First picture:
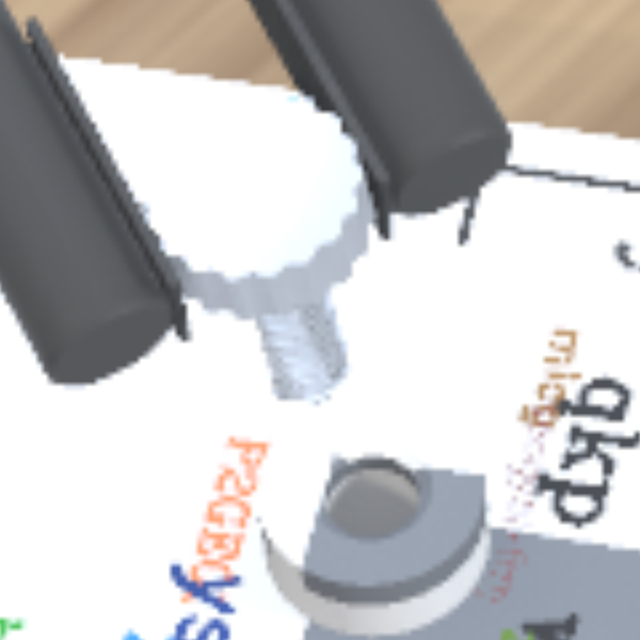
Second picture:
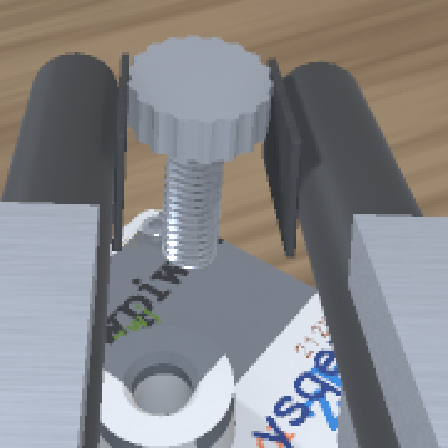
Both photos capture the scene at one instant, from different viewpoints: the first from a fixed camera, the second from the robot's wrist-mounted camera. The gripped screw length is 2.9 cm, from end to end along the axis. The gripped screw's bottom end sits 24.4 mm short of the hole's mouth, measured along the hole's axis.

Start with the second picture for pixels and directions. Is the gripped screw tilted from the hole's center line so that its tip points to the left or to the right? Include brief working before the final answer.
Tip at [189, 249]
20 mm back along its center line: [196, 135]
If it were straight, that would be at [182, 135]
The difference has a component of 13.7 px to the right
At about 7.47 px/mm, that's 13.7 / 7.47 = 1.8 mm
Its rear end leans asin(1.8 / 20) = 5° that way, so its tip points to the left
Final answer: left
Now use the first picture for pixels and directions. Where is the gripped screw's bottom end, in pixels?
[307, 371]
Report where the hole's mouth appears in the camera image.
[370, 489]
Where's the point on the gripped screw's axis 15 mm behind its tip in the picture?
[279, 278]
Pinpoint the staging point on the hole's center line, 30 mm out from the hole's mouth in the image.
[348, 301]
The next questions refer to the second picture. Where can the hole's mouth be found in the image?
[161, 382]
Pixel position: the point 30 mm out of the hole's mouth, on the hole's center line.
[150, 226]
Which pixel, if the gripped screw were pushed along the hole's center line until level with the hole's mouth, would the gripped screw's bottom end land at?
[195, 374]
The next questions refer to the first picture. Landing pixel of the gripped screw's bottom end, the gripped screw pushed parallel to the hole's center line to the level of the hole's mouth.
[328, 521]
